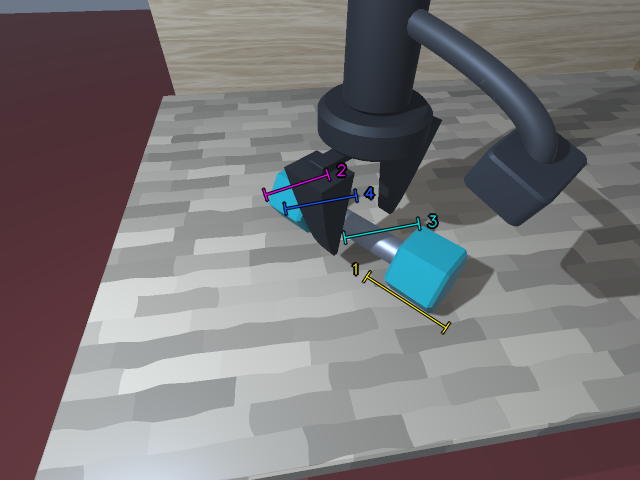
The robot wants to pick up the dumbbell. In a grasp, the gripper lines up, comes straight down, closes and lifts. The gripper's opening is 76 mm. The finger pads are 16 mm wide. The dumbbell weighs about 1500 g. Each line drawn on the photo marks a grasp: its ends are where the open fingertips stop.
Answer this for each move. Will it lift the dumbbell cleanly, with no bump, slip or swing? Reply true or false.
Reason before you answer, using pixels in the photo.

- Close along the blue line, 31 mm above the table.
Open fingertips: [285, 208] and [356, 195]
Way in: a finger hits the dumbbell at [282, 194].
Answer: false
